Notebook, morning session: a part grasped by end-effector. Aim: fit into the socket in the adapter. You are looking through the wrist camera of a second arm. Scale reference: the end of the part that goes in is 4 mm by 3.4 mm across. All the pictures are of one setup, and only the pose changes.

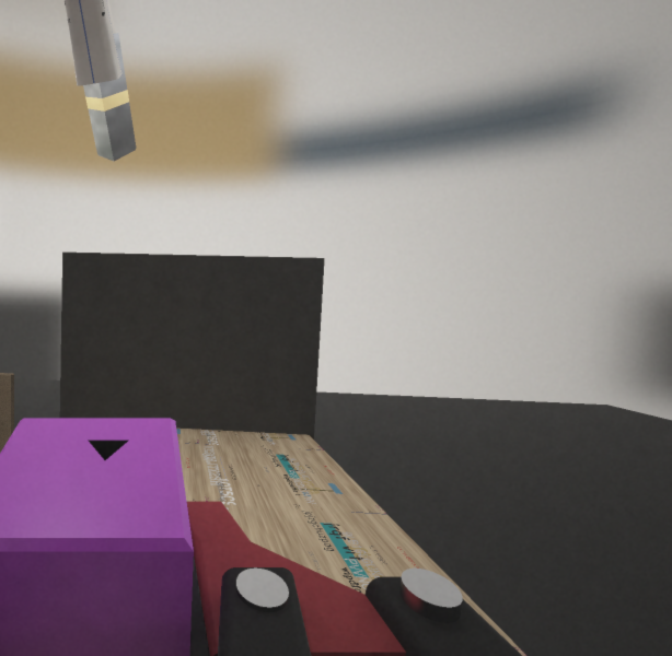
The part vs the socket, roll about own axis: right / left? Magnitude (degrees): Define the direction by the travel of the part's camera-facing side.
3° left
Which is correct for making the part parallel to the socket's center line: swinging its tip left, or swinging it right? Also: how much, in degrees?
10° left
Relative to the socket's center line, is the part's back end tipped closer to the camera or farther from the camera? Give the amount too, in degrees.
20° closer
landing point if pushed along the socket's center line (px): (121, 436)

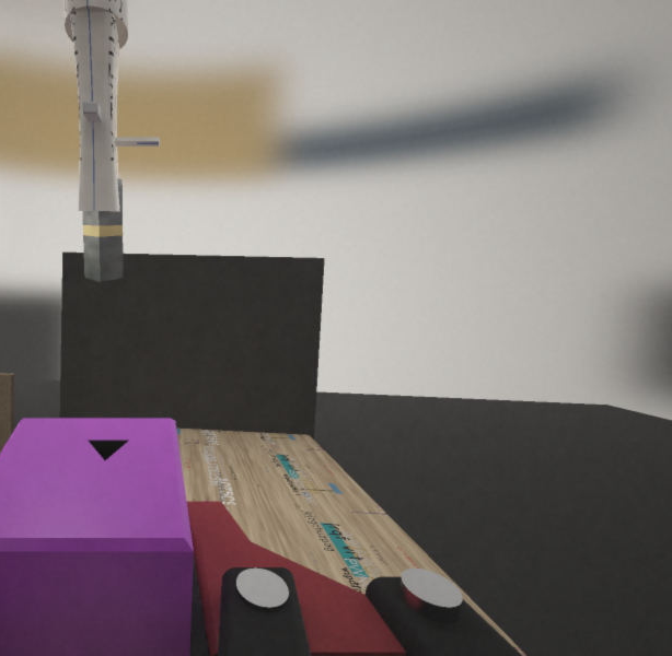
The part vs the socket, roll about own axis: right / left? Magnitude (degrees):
0°
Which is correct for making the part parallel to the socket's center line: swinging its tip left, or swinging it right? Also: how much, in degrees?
0°
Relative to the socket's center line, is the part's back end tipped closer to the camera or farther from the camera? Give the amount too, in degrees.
0°
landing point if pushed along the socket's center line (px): (107, 446)
